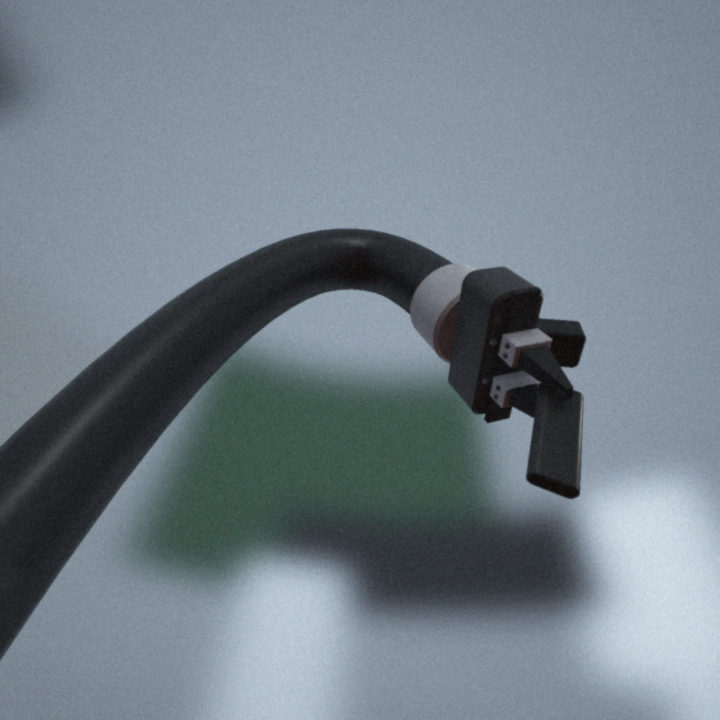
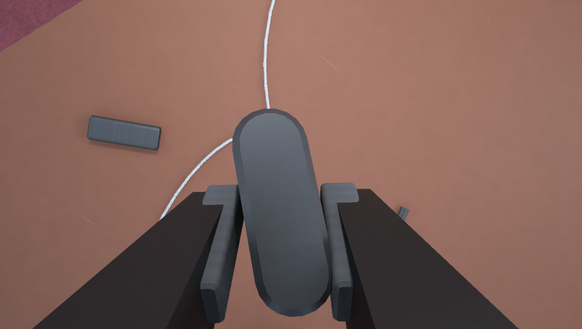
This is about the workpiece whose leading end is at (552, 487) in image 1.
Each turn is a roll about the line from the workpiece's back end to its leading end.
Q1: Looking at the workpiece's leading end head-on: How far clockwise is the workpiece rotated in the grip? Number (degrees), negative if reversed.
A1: 10

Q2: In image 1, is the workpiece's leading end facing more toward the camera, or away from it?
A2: Toward

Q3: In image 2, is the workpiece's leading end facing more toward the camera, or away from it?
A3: Away
